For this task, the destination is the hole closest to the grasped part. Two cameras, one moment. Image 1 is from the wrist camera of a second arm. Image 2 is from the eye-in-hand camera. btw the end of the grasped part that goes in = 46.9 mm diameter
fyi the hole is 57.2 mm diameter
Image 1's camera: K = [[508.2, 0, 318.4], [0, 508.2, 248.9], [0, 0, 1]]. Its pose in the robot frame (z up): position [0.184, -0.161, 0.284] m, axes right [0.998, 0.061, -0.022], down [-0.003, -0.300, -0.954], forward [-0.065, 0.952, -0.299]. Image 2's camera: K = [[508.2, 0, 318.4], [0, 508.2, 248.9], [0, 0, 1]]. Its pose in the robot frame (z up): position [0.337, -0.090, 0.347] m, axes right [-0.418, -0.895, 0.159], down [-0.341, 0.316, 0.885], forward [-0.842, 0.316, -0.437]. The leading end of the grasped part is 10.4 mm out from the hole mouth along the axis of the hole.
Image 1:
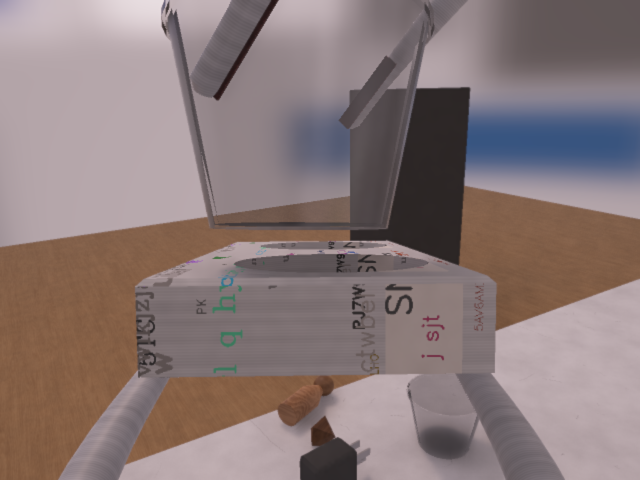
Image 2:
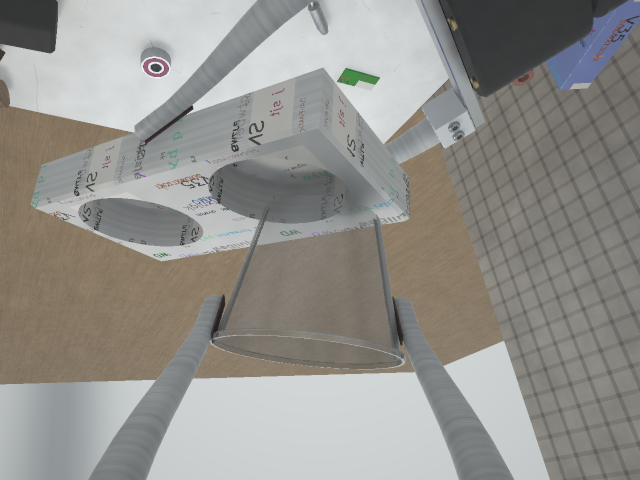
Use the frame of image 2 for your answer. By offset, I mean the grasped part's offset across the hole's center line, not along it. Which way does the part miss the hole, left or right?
right
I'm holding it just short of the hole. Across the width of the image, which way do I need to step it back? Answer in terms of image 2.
To the left.
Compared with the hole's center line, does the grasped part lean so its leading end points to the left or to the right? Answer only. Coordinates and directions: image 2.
Right
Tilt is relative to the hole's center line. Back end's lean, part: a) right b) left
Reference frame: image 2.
b
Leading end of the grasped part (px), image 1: [299, 228]
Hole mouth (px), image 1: [330, 261]
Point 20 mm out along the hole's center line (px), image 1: [330, 194]
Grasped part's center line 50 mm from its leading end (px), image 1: [299, 40]
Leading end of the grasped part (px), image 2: [321, 221]
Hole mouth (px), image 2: [279, 195]
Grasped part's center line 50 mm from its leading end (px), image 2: [308, 346]
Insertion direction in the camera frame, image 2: [0.05, -0.93, 0.35]
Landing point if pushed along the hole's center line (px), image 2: [322, 197]
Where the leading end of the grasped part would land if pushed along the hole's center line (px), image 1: [299, 267]
